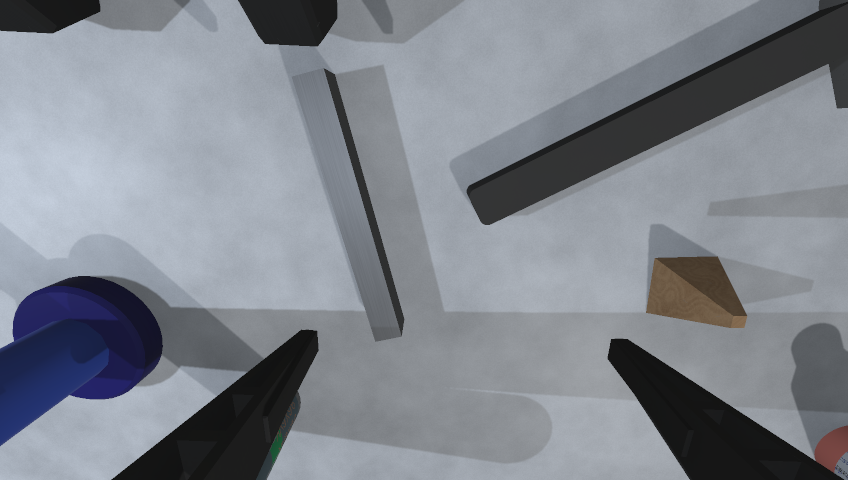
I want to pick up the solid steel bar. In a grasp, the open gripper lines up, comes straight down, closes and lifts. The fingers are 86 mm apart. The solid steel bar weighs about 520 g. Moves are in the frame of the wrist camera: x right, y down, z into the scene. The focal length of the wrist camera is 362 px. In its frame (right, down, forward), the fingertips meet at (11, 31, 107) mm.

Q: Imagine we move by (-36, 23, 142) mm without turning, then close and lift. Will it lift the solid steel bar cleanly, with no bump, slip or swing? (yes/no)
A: no

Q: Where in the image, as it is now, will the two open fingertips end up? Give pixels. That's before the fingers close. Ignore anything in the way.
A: (326, 316) and (451, 320)

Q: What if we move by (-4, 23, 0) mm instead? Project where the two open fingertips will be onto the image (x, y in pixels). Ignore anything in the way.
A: (305, 415) and (595, 425)

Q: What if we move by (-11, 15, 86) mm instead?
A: (344, 324) and (505, 328)

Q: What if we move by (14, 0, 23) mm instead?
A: (376, 322) and (615, 329)

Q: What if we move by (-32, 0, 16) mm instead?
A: (238, 327) and (489, 334)

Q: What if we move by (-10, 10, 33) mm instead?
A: (316, 341) and (537, 347)

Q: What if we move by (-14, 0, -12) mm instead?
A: (251, 353) and (579, 362)

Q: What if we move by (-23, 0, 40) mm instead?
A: (290, 312) and (501, 318)
